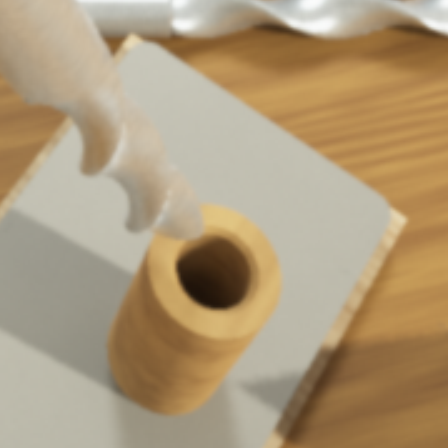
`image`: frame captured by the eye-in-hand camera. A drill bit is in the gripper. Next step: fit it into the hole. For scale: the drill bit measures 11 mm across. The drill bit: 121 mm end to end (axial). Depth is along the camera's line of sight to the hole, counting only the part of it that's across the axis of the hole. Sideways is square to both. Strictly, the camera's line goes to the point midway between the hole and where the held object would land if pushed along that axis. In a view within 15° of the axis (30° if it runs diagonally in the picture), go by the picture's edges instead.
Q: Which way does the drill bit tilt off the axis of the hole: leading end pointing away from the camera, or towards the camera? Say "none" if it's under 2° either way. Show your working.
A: Leading end at (167, 219)
50 mm back along its center line: (89, 108)
If it were straight, that would be at (243, 61)
The difference has a component of 104.6 px towards the camera
At about 7.61 px/mm, that's 104.6 / 7.61 = 13.7 mm
Its back end leans asin(13.7 / 50) = 16° that way, so its leading end points away from the camera
=> away
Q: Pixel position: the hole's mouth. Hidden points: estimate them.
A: (214, 269)
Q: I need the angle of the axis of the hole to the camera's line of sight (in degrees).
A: 23
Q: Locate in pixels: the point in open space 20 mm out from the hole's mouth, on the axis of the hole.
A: (244, 219)
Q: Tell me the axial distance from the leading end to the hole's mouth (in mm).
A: 6.3
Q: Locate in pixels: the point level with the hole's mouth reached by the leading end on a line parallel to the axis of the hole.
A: (159, 235)
